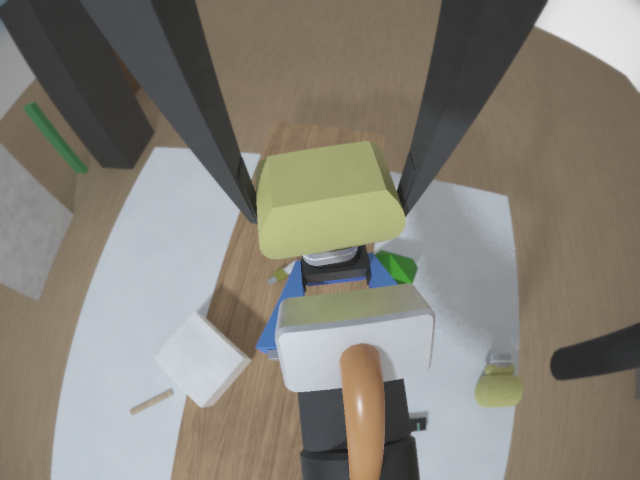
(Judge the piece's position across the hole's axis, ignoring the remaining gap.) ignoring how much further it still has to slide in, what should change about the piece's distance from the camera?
make it farther

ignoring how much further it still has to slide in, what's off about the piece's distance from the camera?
it's too close

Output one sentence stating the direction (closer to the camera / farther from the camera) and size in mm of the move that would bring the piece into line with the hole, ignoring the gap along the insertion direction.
Move it 3.2 mm farther from the camera.

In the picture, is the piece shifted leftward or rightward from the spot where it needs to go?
It's shifted leftward.

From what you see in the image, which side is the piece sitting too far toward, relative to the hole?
The left

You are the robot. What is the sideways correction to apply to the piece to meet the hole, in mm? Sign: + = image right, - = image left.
+2.6 mm

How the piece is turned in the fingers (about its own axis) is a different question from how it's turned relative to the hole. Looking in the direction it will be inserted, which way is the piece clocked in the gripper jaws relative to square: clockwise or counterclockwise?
Counterclockwise

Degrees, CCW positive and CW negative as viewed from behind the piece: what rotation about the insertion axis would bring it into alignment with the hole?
-3°

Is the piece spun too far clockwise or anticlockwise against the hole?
anticlockwise
